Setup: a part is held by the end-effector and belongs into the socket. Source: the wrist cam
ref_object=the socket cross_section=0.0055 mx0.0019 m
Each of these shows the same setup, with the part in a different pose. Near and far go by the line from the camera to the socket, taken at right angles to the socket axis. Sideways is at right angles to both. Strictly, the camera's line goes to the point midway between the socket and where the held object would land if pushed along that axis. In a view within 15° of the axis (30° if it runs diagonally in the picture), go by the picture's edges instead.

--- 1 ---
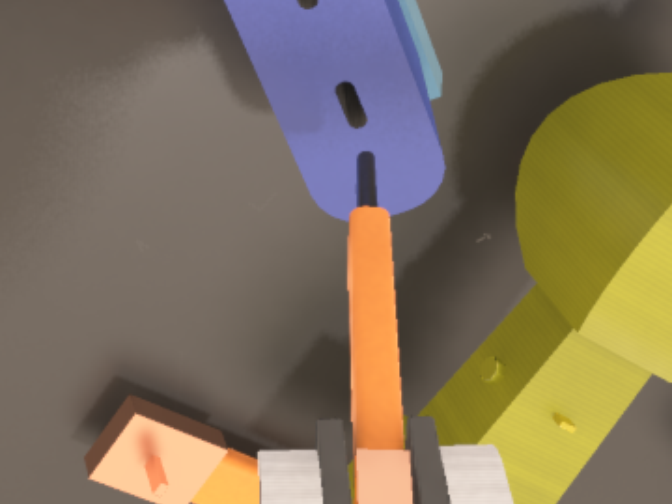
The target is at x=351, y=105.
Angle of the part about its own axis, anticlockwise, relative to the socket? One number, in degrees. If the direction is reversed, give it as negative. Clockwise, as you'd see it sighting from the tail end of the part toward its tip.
-20
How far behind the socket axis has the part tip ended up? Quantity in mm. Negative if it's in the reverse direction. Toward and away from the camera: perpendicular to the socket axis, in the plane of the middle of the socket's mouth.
+1.5
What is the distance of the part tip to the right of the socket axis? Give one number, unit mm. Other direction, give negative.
+0.4
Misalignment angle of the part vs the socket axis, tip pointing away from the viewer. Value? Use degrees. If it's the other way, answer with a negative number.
-6
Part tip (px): x=365, y=171
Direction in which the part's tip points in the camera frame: [0.06, -0.59, 0.81]
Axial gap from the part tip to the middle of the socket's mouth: 8.8 mm

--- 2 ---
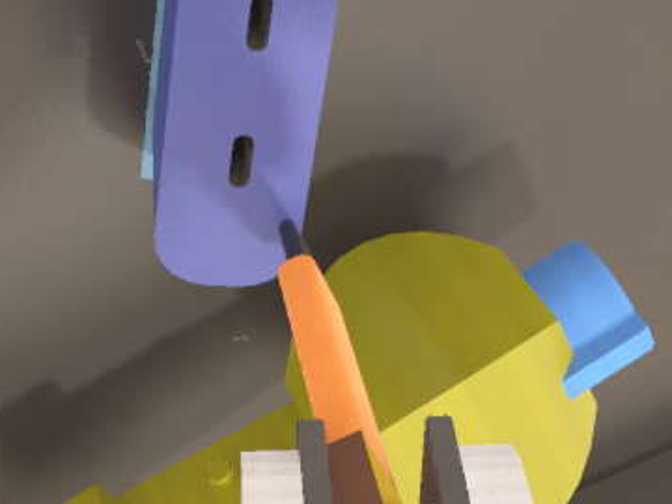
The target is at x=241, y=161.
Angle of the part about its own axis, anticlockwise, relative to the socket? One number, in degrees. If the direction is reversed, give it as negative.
+31
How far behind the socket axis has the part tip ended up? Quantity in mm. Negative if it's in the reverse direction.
+9.2
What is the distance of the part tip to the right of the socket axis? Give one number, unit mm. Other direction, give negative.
+3.7
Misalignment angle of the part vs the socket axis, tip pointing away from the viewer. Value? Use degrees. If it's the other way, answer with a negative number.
+5
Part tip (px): x=294, y=241
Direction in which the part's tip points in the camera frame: [-0.10, -0.37, 0.92]
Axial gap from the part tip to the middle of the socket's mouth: 0.3 mm

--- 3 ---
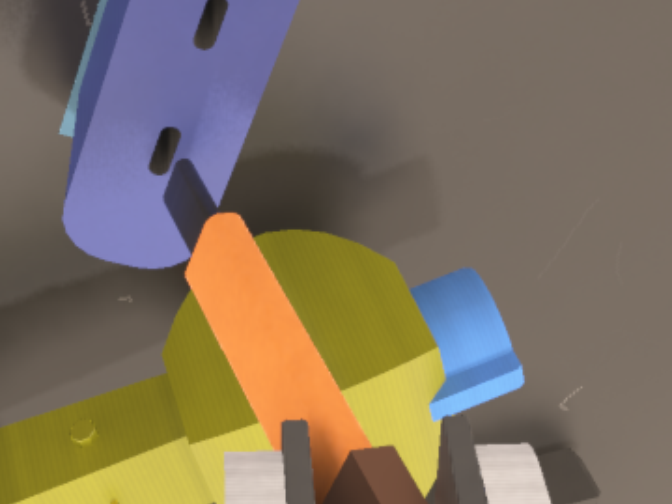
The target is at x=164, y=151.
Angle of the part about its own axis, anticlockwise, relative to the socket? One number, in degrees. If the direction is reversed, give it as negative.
-1
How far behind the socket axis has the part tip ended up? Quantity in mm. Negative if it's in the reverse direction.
+1.1
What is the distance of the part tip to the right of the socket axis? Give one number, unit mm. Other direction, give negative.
+1.1
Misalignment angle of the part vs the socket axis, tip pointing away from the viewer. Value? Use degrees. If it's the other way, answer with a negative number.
-6
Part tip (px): x=176, y=180
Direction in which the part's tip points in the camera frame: [-0.38, -0.57, 0.73]
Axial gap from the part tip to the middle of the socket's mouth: 2.7 mm

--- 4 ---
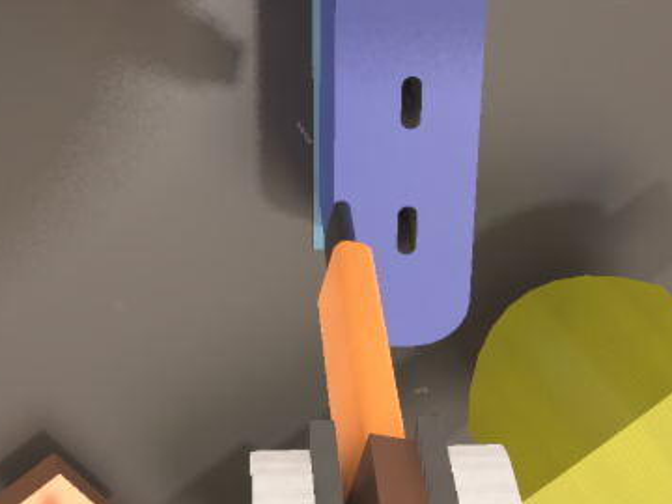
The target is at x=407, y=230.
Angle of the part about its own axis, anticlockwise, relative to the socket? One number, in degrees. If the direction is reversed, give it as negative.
-14
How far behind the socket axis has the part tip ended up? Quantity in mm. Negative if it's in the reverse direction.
-5.8
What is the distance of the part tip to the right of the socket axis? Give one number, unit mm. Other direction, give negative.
-6.3
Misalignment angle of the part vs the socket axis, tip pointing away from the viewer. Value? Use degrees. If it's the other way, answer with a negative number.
0
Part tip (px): x=336, y=223
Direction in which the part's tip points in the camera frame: [0.00, -0.43, 0.90]
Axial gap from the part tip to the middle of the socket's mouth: 5.4 mm

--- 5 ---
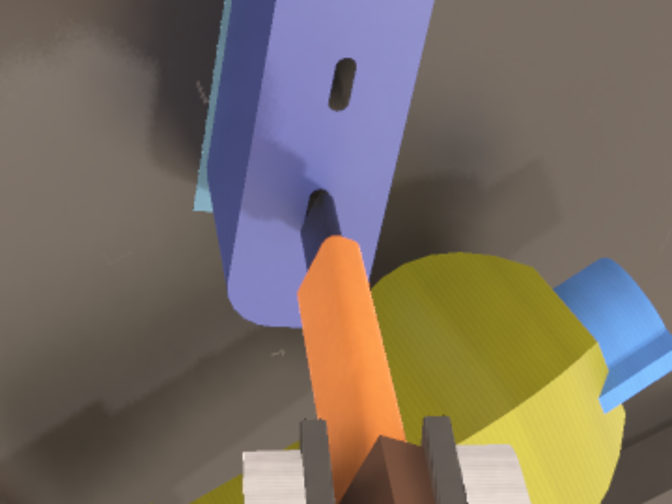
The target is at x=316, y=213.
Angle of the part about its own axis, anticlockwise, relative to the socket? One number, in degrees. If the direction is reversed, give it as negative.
-15
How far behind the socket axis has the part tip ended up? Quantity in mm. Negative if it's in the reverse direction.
0.0
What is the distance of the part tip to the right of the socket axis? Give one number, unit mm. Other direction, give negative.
0.0
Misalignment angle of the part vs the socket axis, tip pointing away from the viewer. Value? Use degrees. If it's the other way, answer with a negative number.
+4
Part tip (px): x=316, y=215
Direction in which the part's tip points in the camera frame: [-0.05, -0.45, 0.89]
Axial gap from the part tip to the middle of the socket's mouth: 0.3 mm

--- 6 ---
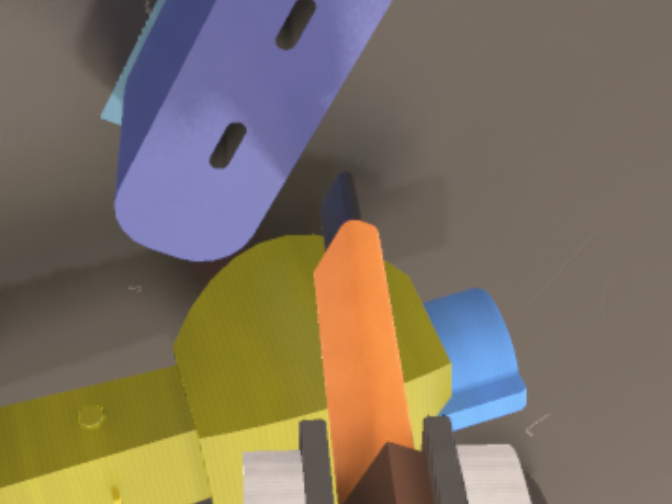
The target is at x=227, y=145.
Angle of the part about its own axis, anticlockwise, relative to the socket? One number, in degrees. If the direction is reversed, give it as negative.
+1
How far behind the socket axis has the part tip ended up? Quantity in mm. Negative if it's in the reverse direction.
+5.3
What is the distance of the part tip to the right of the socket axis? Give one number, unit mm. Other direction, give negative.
+9.5
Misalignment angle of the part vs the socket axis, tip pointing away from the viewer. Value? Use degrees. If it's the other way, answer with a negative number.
0
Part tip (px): x=337, y=191
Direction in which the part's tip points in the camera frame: [-0.01, -0.52, 0.85]
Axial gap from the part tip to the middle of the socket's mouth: 1.1 mm

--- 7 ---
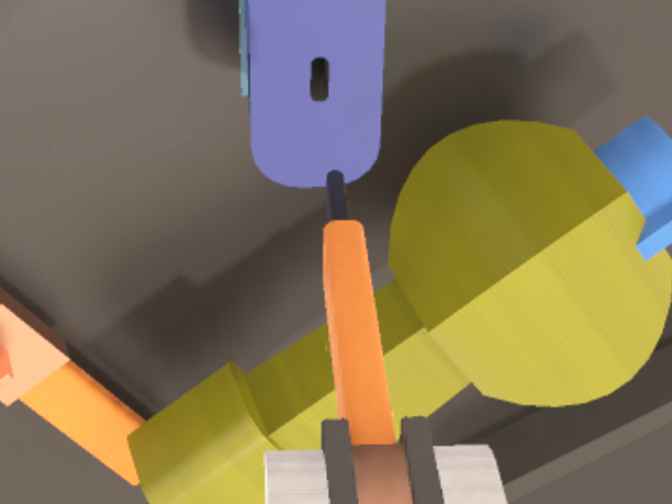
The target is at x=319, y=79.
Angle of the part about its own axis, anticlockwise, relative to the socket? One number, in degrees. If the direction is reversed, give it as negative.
0
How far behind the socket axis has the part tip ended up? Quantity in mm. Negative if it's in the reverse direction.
0.0
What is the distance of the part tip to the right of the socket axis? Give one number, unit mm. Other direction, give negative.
0.0
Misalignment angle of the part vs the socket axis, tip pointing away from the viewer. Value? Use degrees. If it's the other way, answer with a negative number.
0
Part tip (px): x=334, y=191
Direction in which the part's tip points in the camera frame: [-0.01, -0.52, 0.85]
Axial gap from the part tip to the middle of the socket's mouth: 18.2 mm

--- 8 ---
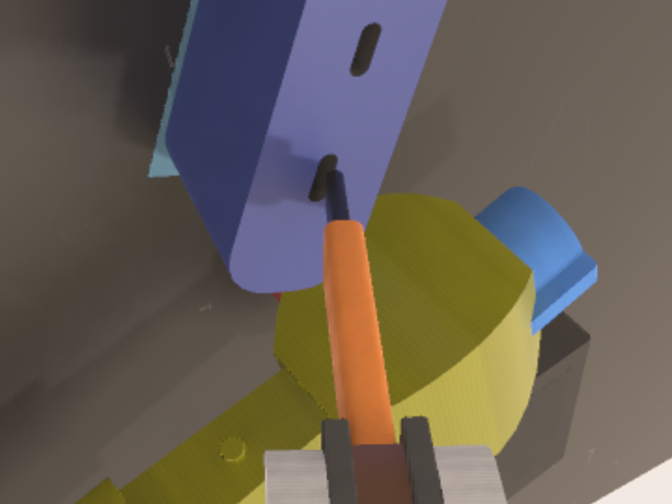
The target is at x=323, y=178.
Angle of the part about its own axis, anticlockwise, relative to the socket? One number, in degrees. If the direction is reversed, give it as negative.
+14
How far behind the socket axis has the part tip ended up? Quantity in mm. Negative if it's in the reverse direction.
+1.8
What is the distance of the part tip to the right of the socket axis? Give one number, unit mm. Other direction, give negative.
+0.2
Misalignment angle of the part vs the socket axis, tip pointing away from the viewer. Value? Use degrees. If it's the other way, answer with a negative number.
+13
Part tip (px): x=334, y=191
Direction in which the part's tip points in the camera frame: [-0.01, -0.52, 0.85]
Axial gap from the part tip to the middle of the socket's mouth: 0.5 mm
